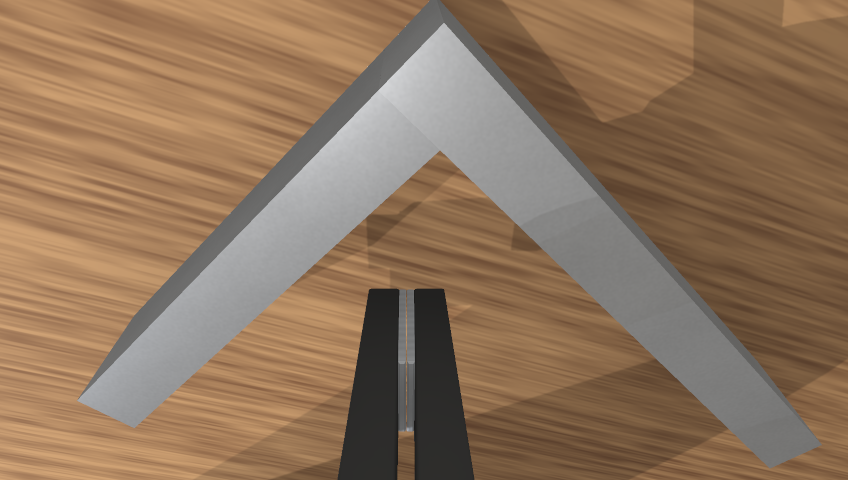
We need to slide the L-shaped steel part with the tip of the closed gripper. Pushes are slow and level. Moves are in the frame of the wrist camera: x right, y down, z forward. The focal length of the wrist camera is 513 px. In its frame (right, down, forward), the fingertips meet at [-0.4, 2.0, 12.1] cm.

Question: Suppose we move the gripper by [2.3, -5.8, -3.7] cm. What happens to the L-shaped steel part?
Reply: It slides, and turns clockwise by about 20° (seen from above).
